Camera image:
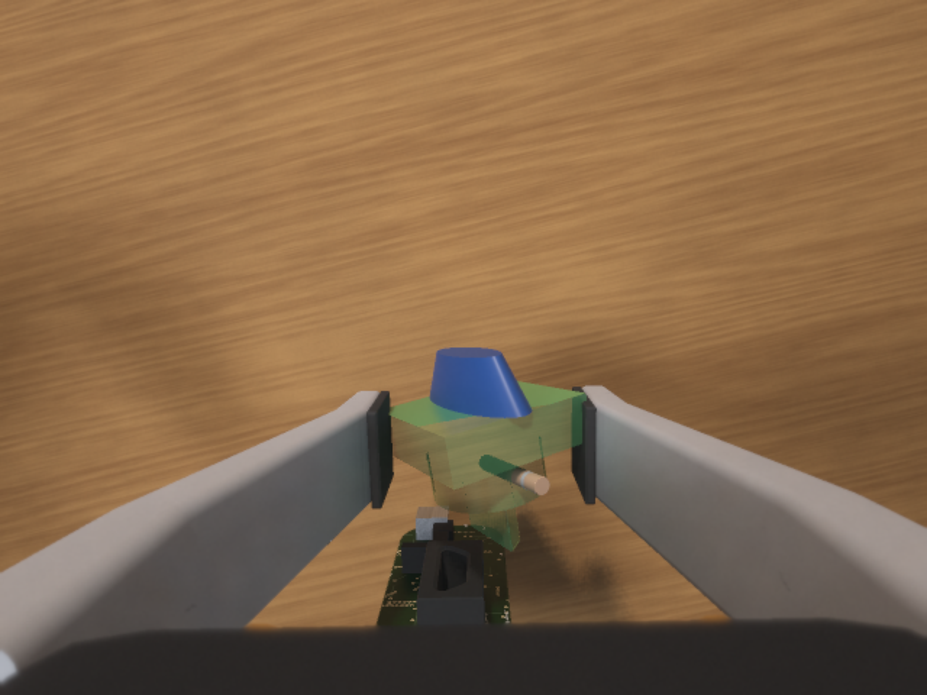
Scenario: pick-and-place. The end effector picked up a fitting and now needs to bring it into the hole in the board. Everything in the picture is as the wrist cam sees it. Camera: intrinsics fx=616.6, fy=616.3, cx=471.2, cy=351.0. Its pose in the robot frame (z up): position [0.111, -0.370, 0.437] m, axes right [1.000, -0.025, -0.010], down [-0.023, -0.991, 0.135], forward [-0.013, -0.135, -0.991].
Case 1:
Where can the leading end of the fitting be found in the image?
(498, 535)
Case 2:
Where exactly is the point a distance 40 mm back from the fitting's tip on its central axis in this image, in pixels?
(471, 379)
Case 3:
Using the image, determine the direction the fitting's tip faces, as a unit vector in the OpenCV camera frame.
[0.16, 0.98, 0.15]
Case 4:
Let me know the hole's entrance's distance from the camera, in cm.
17.4 cm
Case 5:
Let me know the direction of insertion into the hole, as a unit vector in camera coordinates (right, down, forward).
[0.02, 0.99, 0.14]
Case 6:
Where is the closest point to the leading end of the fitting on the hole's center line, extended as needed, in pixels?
(451, 521)
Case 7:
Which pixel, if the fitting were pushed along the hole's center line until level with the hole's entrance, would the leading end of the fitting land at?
(499, 581)
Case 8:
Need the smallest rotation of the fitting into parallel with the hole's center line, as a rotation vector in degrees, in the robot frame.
[-1, 0, -8]
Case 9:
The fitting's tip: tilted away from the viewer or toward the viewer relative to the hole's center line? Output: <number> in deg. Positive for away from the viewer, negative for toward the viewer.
1
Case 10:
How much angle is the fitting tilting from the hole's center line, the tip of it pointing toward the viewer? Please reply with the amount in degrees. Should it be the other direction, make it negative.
-1
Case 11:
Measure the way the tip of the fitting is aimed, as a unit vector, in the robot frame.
[0.14, -0.99, -0.02]
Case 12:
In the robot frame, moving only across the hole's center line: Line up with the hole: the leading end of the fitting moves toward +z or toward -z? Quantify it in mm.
-z, 8.6 mm
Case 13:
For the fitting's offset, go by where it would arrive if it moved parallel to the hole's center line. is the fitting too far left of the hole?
no
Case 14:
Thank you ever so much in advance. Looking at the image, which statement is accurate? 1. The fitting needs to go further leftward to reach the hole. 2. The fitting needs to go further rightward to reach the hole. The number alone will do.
1
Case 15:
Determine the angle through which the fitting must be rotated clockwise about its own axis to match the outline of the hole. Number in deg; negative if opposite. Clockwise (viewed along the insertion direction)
29
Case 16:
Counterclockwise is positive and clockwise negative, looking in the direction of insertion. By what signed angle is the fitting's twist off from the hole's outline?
+29°
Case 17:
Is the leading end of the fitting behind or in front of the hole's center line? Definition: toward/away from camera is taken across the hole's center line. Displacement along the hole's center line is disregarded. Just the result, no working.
In front
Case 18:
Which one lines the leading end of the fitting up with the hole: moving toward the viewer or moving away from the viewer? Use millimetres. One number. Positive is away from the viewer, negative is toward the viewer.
8.8
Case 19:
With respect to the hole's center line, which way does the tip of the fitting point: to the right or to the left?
Right
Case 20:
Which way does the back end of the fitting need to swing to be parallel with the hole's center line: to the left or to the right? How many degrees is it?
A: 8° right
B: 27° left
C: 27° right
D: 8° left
A
